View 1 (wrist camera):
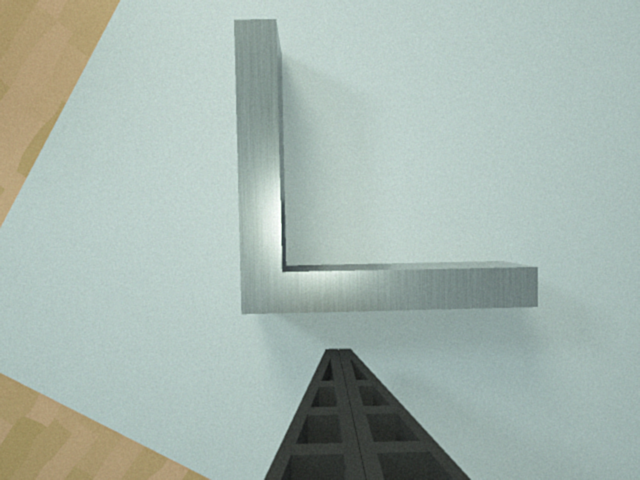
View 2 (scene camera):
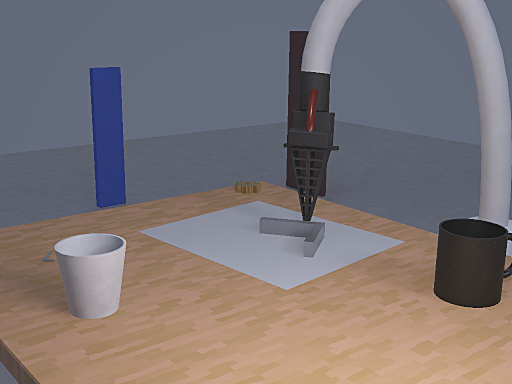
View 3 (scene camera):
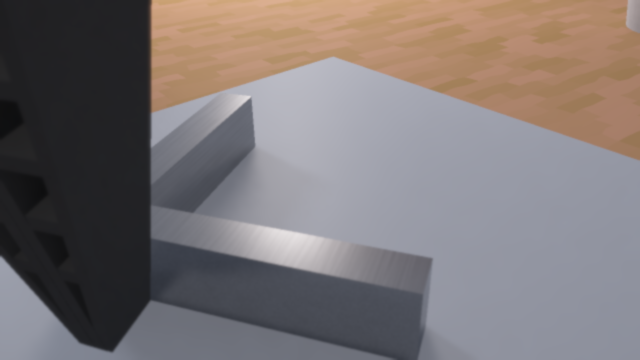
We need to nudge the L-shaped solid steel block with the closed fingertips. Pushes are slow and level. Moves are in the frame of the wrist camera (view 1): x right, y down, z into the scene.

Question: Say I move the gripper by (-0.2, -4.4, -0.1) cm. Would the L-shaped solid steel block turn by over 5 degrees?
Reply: No.

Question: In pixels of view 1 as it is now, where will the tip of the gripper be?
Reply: (332, 255)

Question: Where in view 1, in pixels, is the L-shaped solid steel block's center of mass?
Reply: (329, 226)
